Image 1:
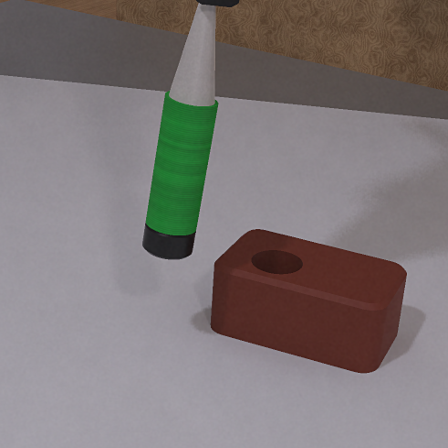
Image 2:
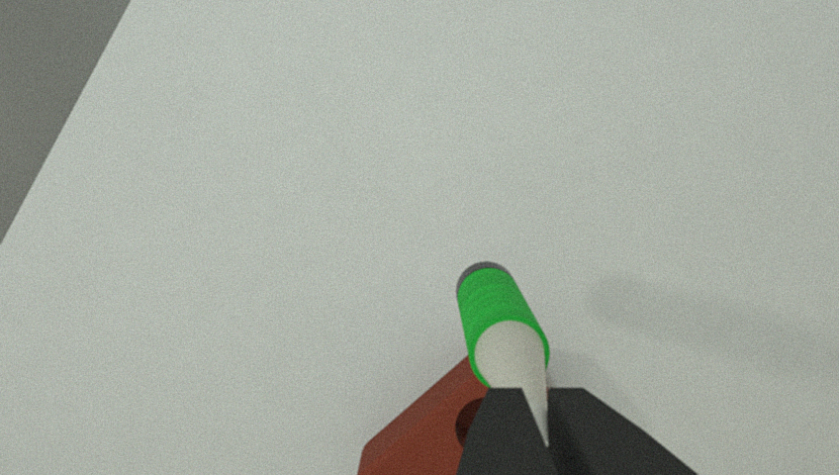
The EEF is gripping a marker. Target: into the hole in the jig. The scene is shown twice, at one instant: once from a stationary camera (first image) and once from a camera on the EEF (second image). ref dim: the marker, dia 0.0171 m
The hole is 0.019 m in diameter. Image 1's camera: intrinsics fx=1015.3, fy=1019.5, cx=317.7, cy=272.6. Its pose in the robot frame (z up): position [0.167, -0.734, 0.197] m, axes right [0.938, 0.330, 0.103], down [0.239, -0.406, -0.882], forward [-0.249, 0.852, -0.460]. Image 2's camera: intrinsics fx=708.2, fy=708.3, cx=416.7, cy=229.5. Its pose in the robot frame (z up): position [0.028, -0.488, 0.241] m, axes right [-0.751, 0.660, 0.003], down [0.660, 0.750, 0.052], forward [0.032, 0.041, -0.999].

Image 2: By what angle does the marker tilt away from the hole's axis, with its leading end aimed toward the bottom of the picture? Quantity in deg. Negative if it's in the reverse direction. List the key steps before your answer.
Leading end at (485, 289)
50 mm back along its center line: (507, 349)
If it were straight, that would be at (508, 321)
The difference has a component of 27.9 px toward the bottom of the picture
At about 4.6 px/mm, that's 27.9 / 4.6 = 6.1 mm
Its back end leans asin(6.1 / 50) = 7° that way, so its leading end points toward the top of the picture
Final answer: -7

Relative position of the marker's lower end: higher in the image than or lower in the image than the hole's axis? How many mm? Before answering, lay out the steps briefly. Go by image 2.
Leading end at (485, 289), hole at (486, 427)
Gap along the axis ≈ 12.4 mm
Pushed straight in, it lands at (481, 284)
Its miss has a component of 143.4 px toward the top of the picture
Scale that way ≈ 3.25 px/mm
Offset = 143.4 / 3.25 = 44.1 mm
Final answer: 44.1 mm higher
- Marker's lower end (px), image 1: (167, 250)
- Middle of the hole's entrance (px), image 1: (277, 261)
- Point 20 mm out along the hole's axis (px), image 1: (281, 212)
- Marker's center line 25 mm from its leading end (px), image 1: (178, 181)
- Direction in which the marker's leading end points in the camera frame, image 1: [-0.21, 0.89, 0.40]
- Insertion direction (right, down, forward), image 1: [-0.10, 0.88, 0.46]
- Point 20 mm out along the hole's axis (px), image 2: (493, 451)
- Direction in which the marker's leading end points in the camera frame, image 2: [0.00, -0.17, 0.99]
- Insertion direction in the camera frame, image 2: [0.00, -0.05, 1.00]
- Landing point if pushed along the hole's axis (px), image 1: (165, 282)
